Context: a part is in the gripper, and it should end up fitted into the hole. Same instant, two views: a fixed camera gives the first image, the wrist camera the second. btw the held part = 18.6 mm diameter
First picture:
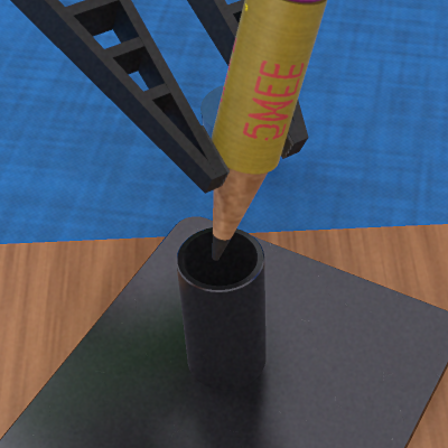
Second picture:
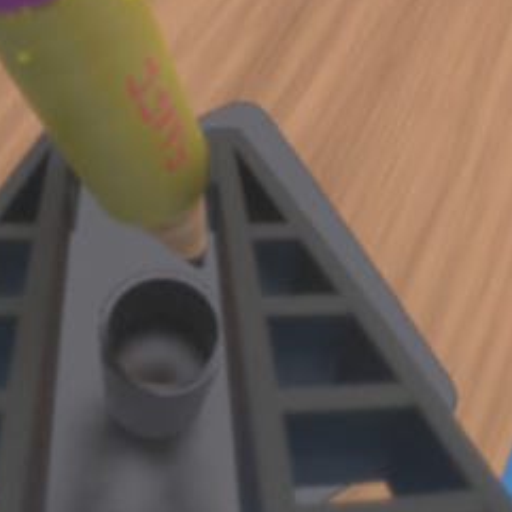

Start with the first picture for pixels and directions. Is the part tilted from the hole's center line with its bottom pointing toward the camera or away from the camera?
toward
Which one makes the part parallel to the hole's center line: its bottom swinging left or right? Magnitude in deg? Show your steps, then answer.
Bottom at [215, 258]
50 mm back along its center line: [256, 110]
If it were straight, that would be at [206, 122]
The difference has a component of 51.2 px right
At about 4.01 px/mm, that's 51.2 / 4.01 = 12.8 mm
Its top leans asin(12.8 / 50) = 15° that way, so its bottom points left
Answer: 15° right
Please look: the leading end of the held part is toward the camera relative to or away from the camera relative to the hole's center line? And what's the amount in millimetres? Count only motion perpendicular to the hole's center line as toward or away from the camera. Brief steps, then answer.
The first picture: bottom at [215, 258], hole at [220, 257]
The second picture: bottom at [199, 264], hole at [163, 329]
Let g be the gap along the axis, d the offset away from the first picture's camera, and s the offset to the right in the first picture
s ≈ -1.4 mm
In the first picture it looks -0.1 mm out along the axis: 0.67 g + 0.74 d = -0.1
In the second picture it looks 13.2 mm out along the axis: 0.3 g - 0.89 d + 0.34 s = 13.2
Solving: g = 12.3 mm, d = -11.2 mm
Answer: 11.2 mm toward
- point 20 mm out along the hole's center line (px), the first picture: [217, 210]
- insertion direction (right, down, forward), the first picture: [-0.02, 0.65, 0.76]
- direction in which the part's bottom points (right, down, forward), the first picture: [-0.26, 0.73, 0.63]
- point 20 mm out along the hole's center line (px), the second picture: [167, 295]
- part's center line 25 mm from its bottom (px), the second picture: [168, 206]
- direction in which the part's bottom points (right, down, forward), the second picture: [0.27, 0.48, 0.84]
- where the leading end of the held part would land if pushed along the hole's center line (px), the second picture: [195, 287]
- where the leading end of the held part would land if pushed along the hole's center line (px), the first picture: [217, 286]
